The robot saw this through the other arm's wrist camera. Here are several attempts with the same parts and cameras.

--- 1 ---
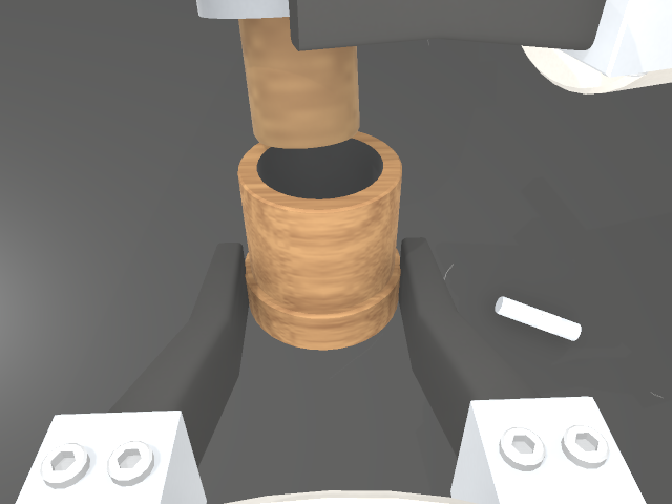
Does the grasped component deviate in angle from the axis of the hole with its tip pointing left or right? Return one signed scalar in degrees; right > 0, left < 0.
3
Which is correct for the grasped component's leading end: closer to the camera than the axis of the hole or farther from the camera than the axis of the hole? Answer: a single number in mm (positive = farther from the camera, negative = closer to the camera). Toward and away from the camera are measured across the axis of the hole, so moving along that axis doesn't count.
8.2
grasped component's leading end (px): [307, 133]
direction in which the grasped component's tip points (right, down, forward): [0.06, 0.88, 0.47]
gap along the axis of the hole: 2.2 mm

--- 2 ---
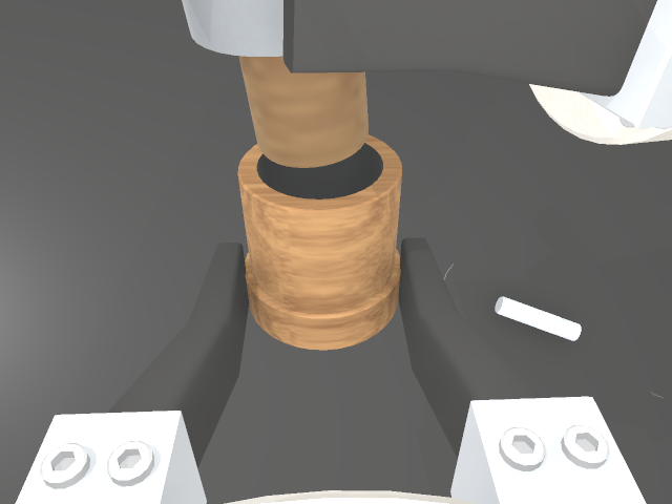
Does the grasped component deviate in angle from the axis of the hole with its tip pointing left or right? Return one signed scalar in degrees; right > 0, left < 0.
5
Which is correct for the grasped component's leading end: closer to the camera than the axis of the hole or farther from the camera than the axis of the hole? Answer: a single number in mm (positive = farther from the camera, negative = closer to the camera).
2.8
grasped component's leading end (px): [313, 138]
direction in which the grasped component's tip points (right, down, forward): [0.09, 0.75, 0.66]
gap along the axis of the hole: 3.7 mm

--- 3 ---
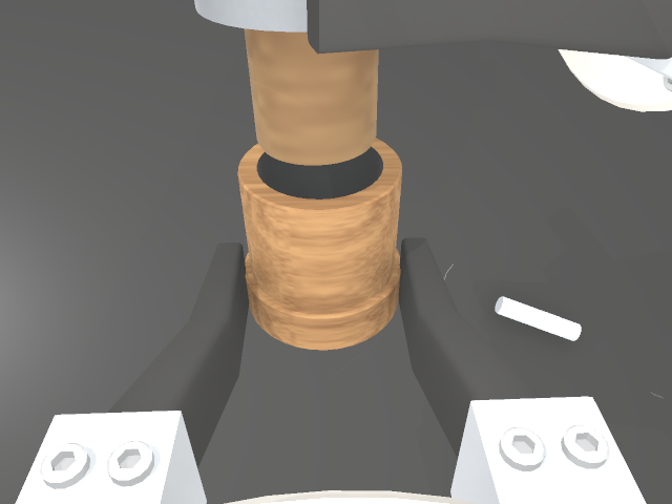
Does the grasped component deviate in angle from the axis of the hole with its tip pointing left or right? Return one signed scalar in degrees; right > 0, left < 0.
1
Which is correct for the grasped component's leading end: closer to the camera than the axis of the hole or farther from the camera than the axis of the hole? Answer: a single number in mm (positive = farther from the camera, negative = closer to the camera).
-3.1
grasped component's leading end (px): [316, 138]
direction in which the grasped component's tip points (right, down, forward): [0.02, 0.80, 0.60]
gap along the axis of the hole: 6.9 mm

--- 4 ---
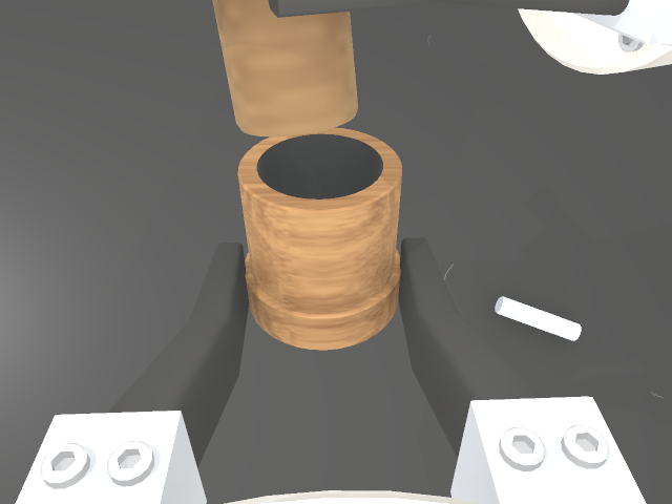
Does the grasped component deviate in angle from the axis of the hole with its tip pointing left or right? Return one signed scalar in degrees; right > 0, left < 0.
5
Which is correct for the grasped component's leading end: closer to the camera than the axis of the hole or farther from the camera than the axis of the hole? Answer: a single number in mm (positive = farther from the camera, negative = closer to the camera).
-3.1
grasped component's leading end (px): [298, 119]
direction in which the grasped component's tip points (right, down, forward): [0.11, 0.88, 0.46]
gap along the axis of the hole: 10.6 mm

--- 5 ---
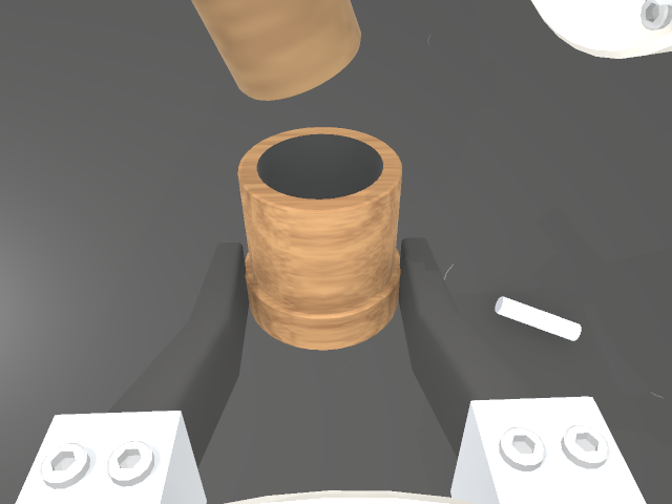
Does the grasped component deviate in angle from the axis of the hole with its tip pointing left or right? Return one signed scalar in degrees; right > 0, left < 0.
20
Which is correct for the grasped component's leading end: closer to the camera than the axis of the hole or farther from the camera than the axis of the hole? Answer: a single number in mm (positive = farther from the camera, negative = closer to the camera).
-4.4
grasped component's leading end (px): [300, 62]
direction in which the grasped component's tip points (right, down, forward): [0.35, 0.65, 0.67]
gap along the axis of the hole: 20.9 mm

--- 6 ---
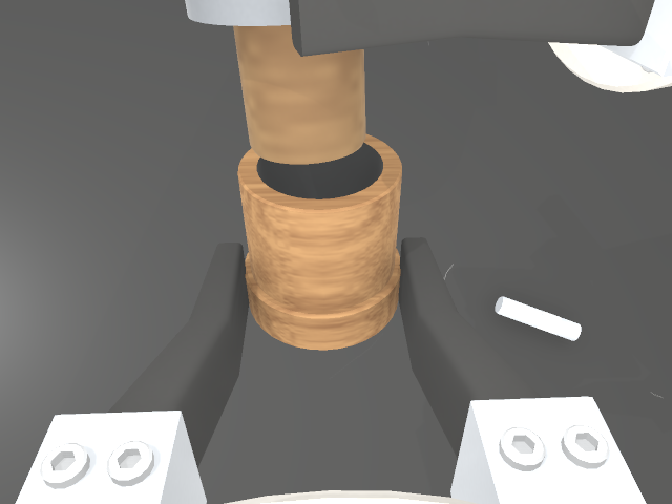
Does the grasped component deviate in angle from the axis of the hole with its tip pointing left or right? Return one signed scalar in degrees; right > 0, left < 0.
2
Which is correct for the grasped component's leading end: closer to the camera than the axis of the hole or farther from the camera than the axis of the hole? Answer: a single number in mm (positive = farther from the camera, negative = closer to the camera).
-1.2
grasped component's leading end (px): [308, 142]
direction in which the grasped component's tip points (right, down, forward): [0.05, 0.85, 0.53]
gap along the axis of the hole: 5.1 mm

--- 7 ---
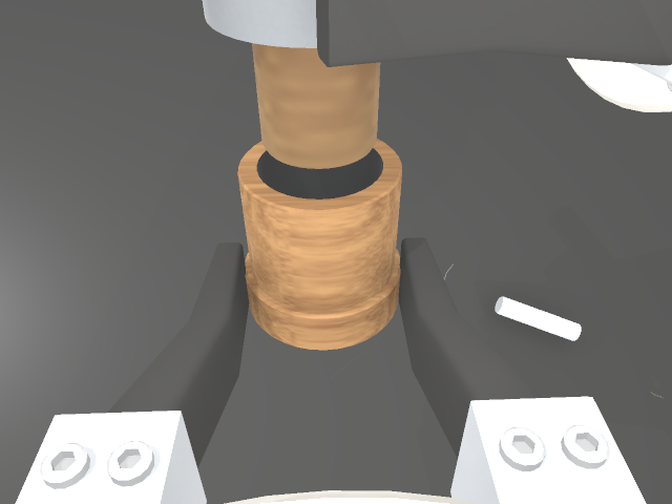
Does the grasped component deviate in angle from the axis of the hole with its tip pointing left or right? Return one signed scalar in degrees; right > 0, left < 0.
0
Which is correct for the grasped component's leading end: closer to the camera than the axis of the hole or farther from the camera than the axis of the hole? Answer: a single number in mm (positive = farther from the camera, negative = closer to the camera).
0.0
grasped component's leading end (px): [319, 140]
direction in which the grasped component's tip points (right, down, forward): [0.01, 0.77, 0.64]
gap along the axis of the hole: 4.8 mm

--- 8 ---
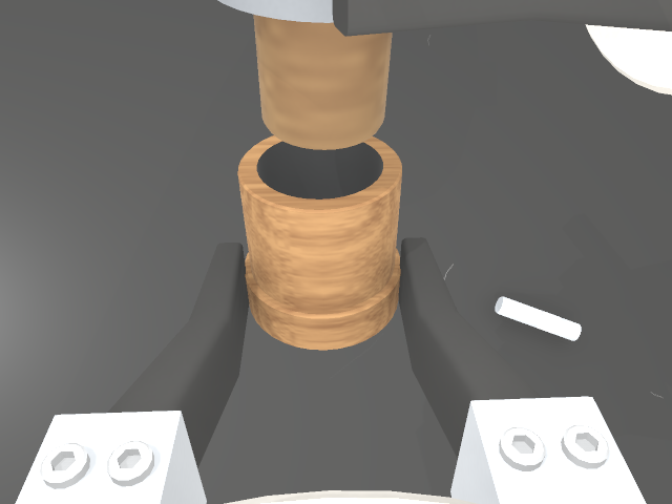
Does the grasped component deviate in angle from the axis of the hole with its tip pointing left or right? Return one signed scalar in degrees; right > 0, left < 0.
-1
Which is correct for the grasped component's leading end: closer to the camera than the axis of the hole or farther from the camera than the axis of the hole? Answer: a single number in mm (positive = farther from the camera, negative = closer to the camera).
-3.0
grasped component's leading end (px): [323, 117]
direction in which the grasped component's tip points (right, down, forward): [-0.02, 0.72, 0.69]
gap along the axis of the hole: 10.8 mm
